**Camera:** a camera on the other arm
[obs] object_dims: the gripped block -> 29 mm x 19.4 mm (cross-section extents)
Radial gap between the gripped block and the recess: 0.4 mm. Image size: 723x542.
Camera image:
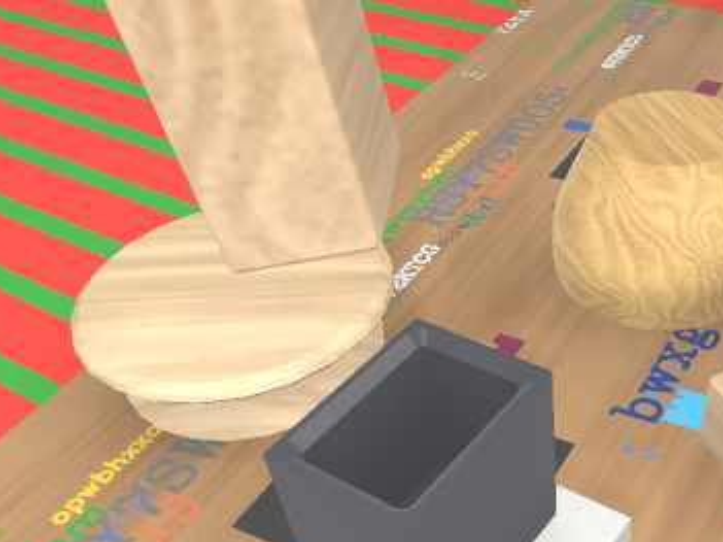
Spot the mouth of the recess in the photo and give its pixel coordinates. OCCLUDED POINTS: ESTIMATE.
x=412, y=411
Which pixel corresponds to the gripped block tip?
x=323, y=209
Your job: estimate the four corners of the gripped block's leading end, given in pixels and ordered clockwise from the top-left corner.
x=279, y=174, x=396, y=153, x=376, y=250, x=238, y=273
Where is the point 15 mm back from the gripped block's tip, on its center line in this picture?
x=282, y=95
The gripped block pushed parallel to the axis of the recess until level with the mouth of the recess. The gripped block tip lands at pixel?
x=361, y=368
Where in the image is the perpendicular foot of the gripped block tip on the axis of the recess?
x=380, y=249
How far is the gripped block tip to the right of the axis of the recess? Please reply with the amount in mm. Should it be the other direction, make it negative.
-6.1
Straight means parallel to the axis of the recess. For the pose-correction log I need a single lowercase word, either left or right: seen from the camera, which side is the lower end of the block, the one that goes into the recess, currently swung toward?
right
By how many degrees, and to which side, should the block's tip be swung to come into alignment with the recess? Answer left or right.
6 degrees, left
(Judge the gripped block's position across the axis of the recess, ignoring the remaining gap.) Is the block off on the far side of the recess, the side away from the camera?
Yes
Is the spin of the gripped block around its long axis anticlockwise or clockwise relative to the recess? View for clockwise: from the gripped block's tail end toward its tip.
Anticlockwise
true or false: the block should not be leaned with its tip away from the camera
false
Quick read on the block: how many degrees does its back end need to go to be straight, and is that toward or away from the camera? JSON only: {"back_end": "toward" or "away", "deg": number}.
{"back_end": "toward", "deg": 6}
